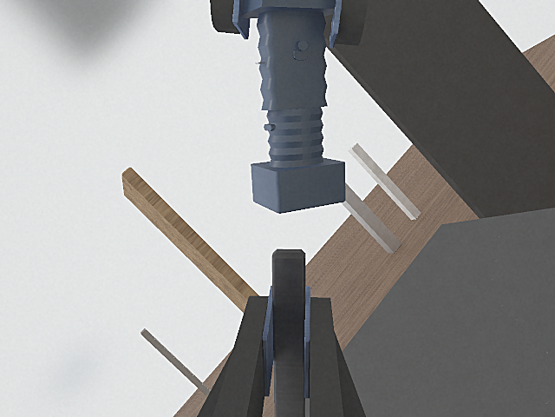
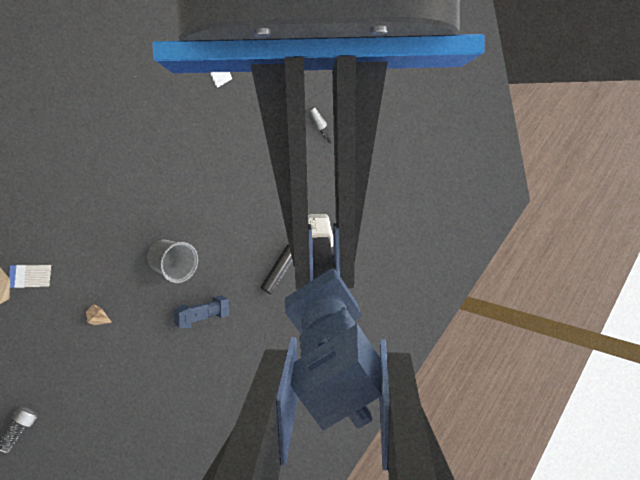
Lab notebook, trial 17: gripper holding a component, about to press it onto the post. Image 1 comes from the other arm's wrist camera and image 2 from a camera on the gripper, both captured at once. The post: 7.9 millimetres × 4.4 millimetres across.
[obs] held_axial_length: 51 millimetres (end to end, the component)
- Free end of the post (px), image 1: (288, 250)
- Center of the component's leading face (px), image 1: (298, 201)
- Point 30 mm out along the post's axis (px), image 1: (288, 121)
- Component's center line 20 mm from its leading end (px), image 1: (295, 112)
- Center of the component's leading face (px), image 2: (320, 301)
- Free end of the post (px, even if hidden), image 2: (326, 287)
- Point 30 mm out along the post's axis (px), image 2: (332, 327)
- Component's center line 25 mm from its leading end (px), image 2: (328, 338)
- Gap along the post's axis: 11.9 mm
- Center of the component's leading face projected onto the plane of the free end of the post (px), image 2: (319, 287)
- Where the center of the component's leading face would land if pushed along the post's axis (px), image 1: (298, 251)
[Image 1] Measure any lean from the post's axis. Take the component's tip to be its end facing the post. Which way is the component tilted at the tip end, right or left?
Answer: Right
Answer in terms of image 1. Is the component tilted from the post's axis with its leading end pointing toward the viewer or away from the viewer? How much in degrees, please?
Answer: Away, 0.3°
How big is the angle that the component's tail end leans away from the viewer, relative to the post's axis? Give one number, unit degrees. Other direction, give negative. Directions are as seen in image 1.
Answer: -0.3
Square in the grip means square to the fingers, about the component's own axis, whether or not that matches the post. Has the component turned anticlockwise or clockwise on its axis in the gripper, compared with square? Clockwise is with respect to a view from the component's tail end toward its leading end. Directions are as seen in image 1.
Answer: Anticlockwise
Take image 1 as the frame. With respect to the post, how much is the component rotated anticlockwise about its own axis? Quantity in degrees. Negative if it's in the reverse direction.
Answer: 31.1
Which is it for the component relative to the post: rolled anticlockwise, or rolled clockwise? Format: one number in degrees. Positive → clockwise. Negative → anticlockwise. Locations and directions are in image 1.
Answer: -31.1
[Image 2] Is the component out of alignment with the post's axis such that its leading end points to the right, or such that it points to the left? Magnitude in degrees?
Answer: Left, 2.1°
